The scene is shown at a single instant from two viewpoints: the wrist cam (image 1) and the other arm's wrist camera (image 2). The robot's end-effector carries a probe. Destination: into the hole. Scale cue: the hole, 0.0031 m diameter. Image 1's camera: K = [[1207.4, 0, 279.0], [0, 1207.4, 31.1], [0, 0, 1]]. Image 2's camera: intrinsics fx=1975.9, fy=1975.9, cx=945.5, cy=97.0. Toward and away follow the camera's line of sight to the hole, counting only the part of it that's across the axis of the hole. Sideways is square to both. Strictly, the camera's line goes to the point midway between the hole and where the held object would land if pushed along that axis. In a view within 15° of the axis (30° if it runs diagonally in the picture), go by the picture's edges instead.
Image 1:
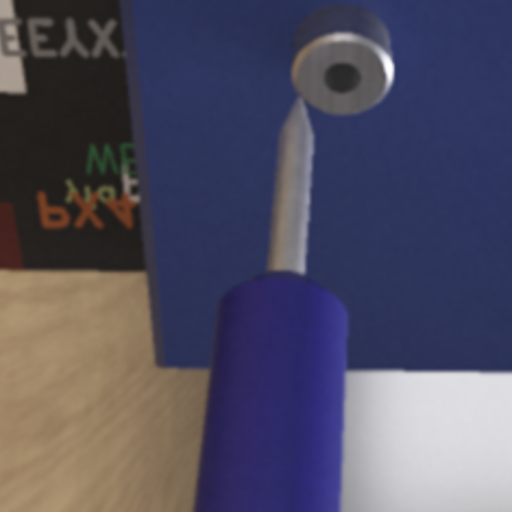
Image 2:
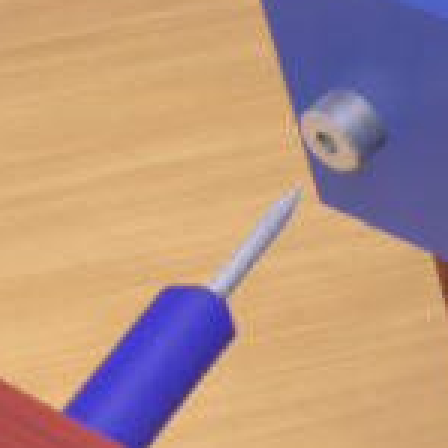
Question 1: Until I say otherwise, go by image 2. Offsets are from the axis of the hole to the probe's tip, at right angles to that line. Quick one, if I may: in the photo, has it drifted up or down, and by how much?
Down, 1.7 mm

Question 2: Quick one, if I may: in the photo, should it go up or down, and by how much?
Up, 1.7 mm

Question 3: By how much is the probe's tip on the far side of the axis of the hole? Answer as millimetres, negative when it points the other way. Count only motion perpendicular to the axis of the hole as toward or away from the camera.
3.1

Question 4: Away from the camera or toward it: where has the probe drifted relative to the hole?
Away from it

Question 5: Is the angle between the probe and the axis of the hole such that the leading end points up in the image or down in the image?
Up

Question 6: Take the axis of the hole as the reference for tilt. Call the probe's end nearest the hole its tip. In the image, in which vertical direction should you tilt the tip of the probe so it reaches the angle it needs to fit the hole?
Down

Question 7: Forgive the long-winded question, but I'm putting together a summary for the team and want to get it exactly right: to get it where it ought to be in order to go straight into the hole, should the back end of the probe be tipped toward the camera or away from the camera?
Away

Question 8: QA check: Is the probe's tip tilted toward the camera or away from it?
The tip is tilted 6° away from the camera.
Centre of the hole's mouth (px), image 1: (342, 78)
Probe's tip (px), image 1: (299, 97)
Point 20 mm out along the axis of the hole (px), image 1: (347, 253)
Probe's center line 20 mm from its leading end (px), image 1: (281, 323)
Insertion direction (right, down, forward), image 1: [0.03, -0.56, 0.83]
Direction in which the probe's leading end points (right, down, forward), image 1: [0.07, -0.71, 0.70]
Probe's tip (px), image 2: (300, 186)
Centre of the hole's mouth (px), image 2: (326, 143)
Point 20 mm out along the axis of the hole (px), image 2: (188, 256)
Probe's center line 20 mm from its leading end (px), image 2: (193, 319)
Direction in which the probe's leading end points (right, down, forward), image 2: [0.31, -0.65, 0.70]
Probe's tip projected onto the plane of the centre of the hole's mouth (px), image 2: (326, 164)
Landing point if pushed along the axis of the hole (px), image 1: (299, 67)
